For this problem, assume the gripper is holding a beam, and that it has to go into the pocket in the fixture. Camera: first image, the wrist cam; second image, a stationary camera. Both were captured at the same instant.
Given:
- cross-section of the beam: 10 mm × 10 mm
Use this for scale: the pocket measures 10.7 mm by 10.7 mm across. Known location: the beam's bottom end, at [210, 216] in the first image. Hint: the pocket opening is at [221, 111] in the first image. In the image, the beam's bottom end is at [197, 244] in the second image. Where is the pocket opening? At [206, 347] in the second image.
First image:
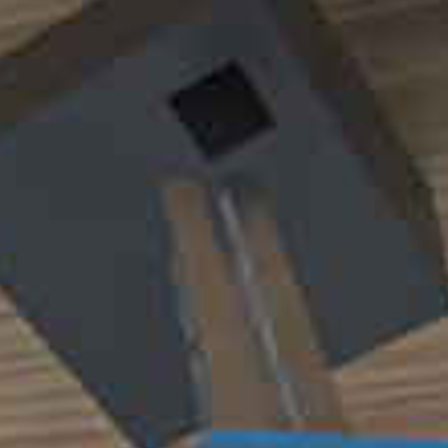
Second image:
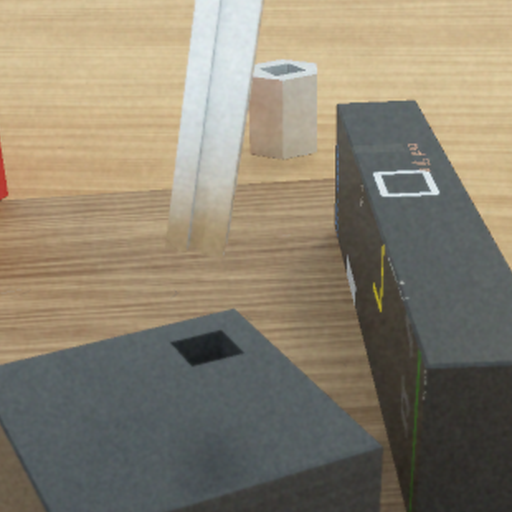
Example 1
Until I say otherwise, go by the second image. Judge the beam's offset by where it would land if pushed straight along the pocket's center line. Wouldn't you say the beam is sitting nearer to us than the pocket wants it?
Yes

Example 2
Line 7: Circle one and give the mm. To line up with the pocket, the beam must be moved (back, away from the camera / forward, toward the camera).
Back, away from the camera, 2.5 mm

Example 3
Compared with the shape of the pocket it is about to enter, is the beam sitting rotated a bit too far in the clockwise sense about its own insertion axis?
Yes

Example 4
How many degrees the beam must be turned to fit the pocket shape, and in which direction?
30.8° counterclockwise

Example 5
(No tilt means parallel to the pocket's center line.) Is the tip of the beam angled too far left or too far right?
Too far left

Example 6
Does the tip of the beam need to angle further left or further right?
Further right

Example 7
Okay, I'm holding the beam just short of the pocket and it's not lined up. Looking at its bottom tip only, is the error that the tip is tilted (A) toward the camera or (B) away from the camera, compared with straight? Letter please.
A

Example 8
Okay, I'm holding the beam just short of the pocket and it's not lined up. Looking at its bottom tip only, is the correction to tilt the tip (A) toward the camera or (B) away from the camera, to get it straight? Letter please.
B

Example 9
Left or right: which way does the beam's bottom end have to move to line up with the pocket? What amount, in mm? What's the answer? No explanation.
Right, 0.7 mm

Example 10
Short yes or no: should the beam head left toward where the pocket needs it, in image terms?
No

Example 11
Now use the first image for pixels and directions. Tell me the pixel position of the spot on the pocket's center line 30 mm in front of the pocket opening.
[208, 232]

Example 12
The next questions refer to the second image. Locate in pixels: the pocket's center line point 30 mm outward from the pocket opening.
[198, 195]

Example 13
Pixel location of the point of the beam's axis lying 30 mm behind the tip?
[221, 70]

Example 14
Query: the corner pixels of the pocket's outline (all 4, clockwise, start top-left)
[169, 342], [221, 329], [244, 353], [191, 366]

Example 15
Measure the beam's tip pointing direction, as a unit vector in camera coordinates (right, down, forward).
[-0.14, 0.87, 0.47]

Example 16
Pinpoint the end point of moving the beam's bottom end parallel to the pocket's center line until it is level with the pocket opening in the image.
[203, 354]

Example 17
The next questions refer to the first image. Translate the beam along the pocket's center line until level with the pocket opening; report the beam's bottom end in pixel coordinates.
[219, 130]
